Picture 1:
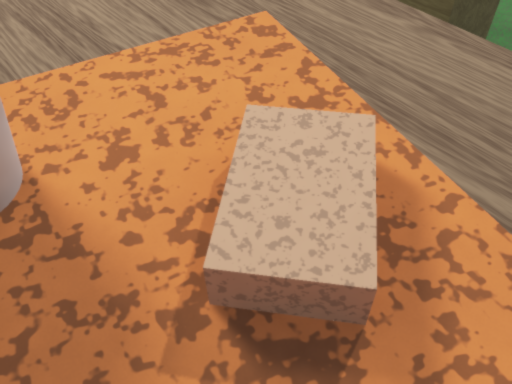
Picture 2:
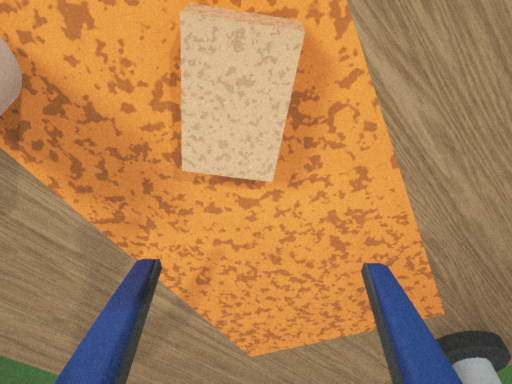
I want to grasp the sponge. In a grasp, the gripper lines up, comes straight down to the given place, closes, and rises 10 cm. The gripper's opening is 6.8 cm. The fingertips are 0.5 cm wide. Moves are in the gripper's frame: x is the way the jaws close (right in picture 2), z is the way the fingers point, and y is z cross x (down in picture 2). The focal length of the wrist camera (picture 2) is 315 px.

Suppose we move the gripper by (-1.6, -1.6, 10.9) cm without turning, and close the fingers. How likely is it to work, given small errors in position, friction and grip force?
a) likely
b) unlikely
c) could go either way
a
